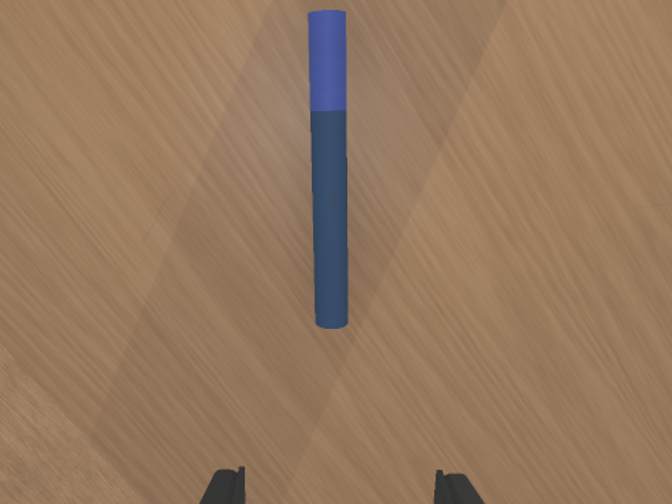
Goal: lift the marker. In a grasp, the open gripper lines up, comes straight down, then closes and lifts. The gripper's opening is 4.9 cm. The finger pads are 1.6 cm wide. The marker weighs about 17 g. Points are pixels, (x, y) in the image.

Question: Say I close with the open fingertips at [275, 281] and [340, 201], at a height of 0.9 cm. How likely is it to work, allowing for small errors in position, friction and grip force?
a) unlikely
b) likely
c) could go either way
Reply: a
